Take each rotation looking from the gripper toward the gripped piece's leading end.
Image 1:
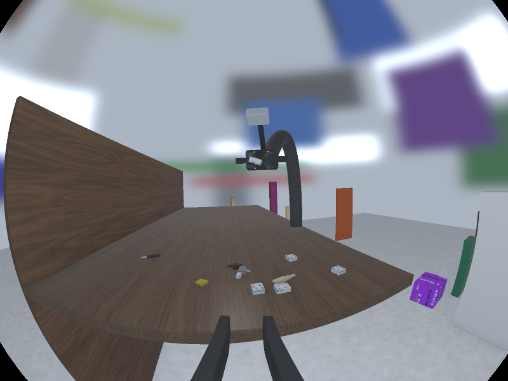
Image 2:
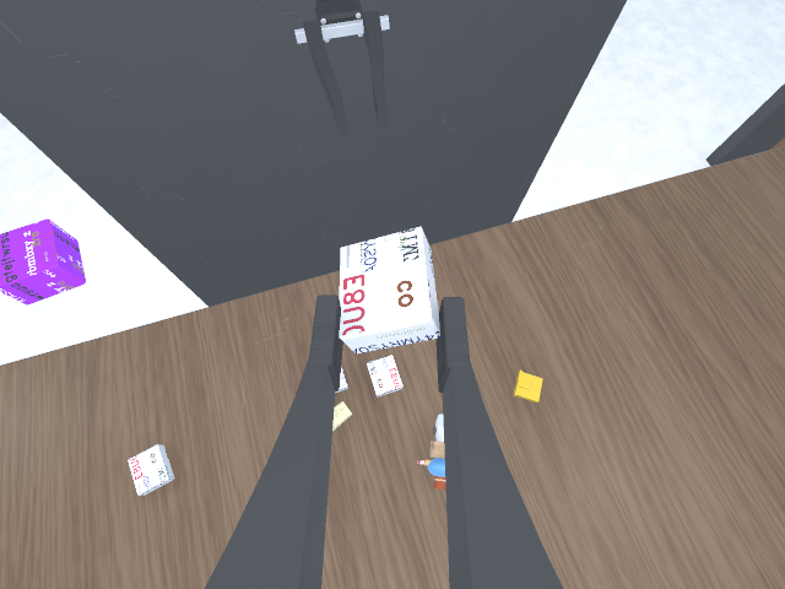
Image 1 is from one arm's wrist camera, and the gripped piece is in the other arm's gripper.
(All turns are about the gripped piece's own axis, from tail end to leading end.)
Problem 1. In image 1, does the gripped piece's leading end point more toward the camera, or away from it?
Toward
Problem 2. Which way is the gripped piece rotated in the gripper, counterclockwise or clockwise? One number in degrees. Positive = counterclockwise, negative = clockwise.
20
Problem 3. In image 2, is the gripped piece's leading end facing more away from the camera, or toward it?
Away
